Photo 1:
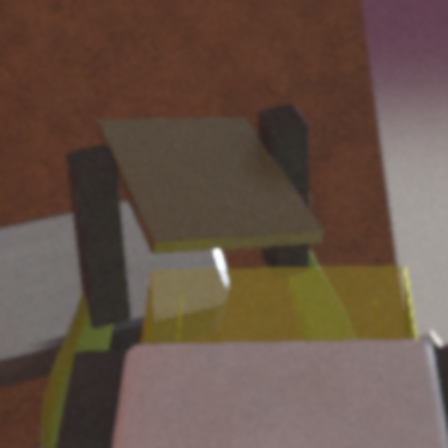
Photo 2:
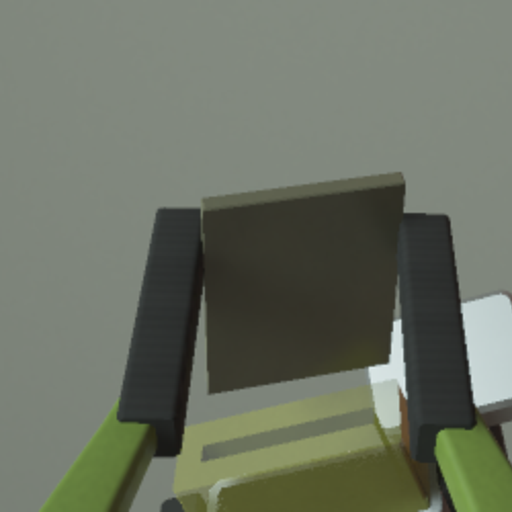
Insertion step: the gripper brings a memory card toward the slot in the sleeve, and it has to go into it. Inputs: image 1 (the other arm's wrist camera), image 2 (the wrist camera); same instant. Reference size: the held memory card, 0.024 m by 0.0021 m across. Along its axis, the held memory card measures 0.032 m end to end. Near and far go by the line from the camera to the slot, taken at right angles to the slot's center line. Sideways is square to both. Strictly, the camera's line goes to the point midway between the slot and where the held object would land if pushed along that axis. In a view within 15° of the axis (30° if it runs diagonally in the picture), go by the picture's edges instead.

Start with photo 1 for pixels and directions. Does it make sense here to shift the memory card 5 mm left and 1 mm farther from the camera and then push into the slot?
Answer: Not yet. That move goes the wrong way. Swing the memory card's tail end 20° right and 3° closer to the camera, pivoting on its leading end. Roll it 12° clockwise, as seen from its tail end. Shift the memory card 5 mm right and 1 mm farther from the camera. Then slide it straight in.
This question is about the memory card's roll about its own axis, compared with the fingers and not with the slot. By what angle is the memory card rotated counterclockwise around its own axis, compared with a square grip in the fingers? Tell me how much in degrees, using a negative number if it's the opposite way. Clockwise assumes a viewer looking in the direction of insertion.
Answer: 12
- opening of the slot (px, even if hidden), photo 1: [278, 297]
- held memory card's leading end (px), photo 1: [240, 242]
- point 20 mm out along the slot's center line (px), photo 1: [277, 198]
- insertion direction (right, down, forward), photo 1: [0.02, 0.47, -0.88]
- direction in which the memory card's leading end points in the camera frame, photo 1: [0.37, 0.40, -0.84]
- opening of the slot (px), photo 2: [286, 434]
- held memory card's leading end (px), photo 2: [299, 373]
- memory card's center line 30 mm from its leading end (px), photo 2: [304, 202]
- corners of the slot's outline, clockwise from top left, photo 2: [202, 445], [373, 406], [373, 423], [200, 462]
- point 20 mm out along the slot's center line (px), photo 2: [233, 332]
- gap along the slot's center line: 9 mm
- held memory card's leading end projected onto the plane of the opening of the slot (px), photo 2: [321, 418]
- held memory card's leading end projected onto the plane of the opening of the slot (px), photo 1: [238, 291]
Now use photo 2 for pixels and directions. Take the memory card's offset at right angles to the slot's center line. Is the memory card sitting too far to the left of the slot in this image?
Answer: No
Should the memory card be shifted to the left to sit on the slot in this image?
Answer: Yes
